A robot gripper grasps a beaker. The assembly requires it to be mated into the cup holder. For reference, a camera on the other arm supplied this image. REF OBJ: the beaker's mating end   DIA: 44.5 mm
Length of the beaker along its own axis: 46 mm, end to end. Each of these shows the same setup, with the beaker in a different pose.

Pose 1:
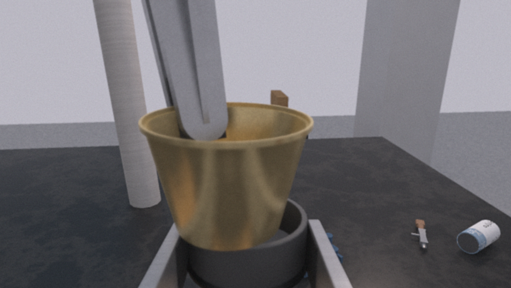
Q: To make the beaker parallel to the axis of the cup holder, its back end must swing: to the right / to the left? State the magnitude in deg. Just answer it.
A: Left, 0.7 deg
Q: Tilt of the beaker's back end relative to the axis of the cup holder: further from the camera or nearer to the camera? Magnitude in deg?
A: Nearer, 1.2 deg
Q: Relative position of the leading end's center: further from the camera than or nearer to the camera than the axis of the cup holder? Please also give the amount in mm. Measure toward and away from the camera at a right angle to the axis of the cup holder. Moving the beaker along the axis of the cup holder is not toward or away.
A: Nearer, 6.3 mm
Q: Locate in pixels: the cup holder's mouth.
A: (247,214)

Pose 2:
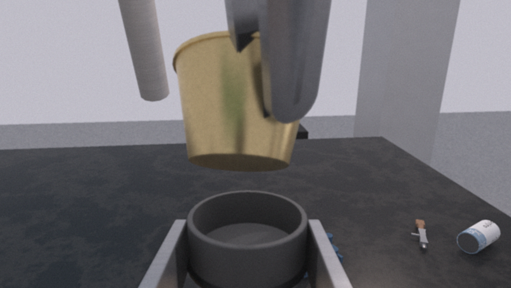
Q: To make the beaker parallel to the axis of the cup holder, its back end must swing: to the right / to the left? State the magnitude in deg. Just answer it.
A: Left, 3.5 deg
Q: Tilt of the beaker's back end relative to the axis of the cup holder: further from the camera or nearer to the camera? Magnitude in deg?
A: Further, 29.8 deg
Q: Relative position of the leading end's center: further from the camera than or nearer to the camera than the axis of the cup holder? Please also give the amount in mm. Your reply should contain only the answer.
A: Further, 4.7 mm
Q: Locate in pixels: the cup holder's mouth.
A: (247,214)

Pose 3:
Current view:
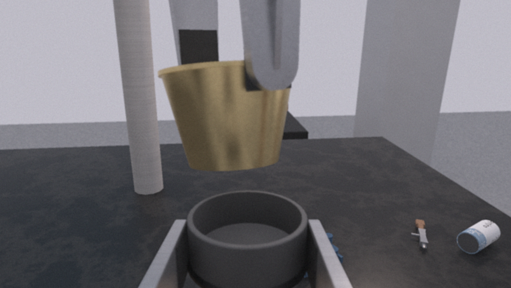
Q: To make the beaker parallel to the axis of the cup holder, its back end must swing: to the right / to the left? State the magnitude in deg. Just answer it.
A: Right, 3.1 deg
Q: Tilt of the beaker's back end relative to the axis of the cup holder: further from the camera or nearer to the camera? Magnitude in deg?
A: Further, 10.0 deg
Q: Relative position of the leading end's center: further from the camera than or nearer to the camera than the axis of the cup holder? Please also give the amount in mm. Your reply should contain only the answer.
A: Further, 23.3 mm
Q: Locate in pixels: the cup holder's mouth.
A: (247,214)
